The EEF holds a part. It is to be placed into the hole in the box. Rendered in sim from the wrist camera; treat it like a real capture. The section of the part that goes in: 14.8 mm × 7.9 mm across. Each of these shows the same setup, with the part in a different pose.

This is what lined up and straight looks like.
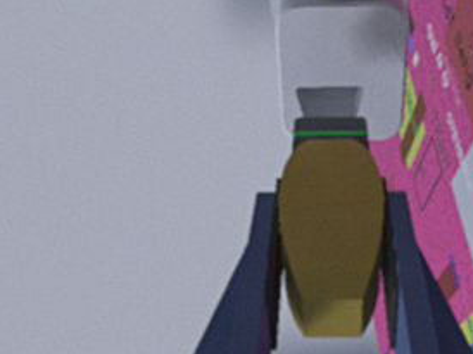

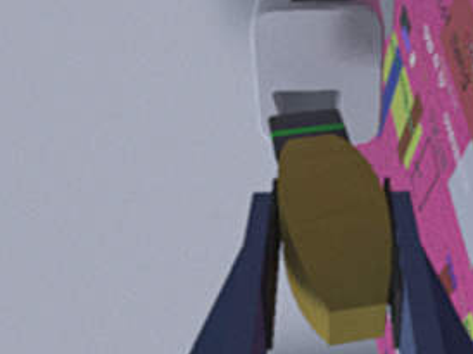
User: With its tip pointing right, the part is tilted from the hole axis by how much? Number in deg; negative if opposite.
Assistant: -11

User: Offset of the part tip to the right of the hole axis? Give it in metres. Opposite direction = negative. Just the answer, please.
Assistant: -0.0005

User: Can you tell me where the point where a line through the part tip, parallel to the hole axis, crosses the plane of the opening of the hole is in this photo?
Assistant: (305, 99)

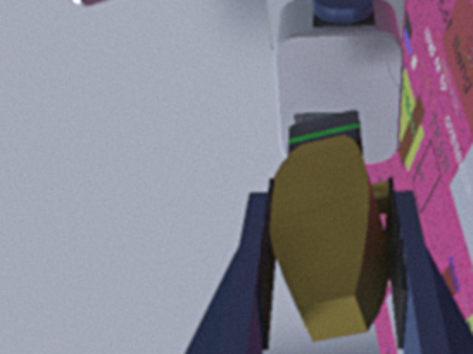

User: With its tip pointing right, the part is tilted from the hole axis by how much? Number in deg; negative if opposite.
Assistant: 0

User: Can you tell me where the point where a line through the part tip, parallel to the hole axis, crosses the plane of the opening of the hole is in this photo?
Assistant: (327, 103)

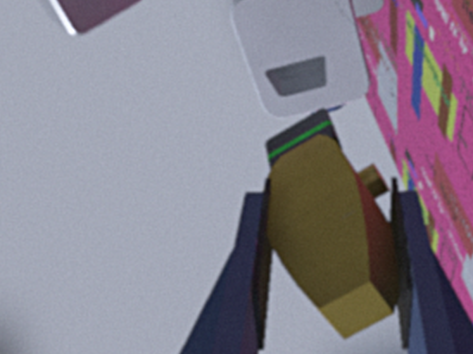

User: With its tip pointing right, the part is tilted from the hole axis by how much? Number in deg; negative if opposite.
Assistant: -7

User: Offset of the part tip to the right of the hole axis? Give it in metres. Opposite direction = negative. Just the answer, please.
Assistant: 0.0000

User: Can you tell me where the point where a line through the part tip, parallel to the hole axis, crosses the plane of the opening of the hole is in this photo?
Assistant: (299, 77)

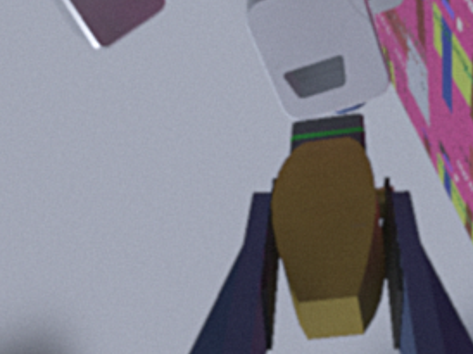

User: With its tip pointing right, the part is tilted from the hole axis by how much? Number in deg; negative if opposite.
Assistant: 3

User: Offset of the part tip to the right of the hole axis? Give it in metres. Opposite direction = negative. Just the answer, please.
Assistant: 0.0016

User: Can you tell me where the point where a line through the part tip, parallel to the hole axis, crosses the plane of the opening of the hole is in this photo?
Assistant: (324, 76)

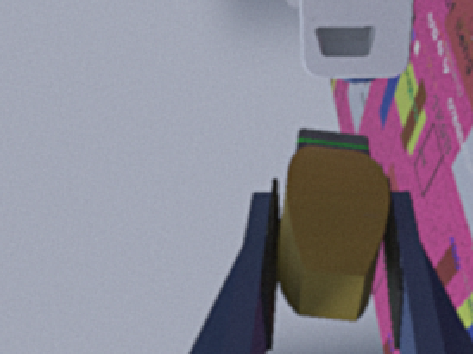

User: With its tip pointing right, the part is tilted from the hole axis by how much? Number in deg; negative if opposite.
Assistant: 0

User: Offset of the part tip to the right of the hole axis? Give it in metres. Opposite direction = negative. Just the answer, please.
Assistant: -0.0041

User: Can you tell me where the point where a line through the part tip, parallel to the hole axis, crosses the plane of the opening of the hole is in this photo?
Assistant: (330, 66)

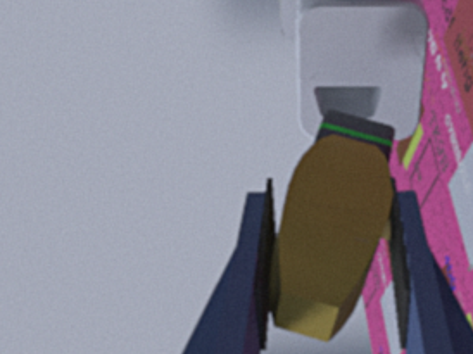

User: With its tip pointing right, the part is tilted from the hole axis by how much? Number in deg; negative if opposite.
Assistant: 11

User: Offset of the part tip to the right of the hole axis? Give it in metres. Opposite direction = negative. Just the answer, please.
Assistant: 0.0016

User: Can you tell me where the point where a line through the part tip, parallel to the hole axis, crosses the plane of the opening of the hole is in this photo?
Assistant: (354, 100)
